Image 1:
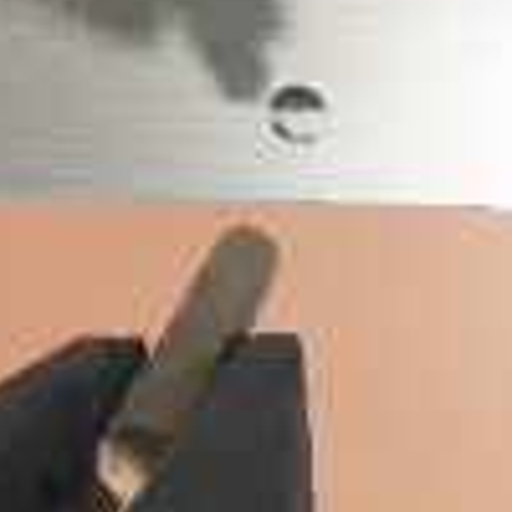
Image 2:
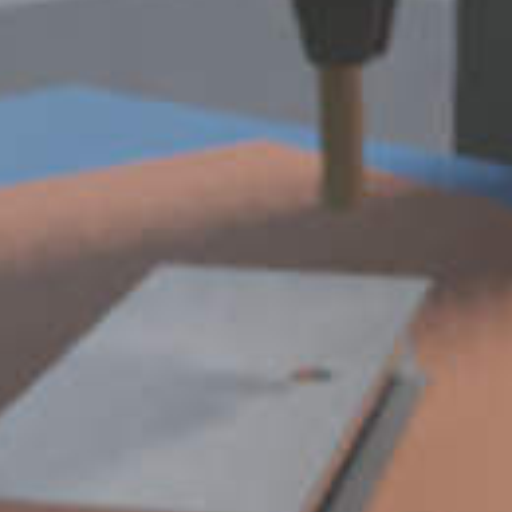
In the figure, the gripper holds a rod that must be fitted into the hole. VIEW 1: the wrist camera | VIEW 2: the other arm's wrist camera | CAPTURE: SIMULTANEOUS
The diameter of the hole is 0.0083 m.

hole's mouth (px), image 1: (298, 114)

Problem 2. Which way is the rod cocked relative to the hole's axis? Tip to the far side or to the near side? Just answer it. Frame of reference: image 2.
near side
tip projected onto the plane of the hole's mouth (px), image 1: (314, 160)
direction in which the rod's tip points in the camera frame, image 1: [0.00, -0.50, 0.87]
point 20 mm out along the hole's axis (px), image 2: (308, 272)
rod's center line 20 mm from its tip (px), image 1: (204, 339)

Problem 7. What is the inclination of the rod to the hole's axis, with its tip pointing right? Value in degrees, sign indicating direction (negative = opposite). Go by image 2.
0
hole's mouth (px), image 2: (311, 375)
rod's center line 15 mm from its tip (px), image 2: (341, 122)

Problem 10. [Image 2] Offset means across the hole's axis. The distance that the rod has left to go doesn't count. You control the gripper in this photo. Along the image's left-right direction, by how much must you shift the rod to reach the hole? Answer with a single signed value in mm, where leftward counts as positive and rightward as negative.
+6.7 mm

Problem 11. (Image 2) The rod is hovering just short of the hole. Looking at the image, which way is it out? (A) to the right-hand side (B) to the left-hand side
A
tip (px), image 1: (246, 258)
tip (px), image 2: (343, 208)
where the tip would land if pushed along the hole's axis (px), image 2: (346, 374)
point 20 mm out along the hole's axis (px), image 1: (254, 168)

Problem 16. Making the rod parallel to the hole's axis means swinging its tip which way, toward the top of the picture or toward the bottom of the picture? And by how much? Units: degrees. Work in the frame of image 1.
up, 1 deg
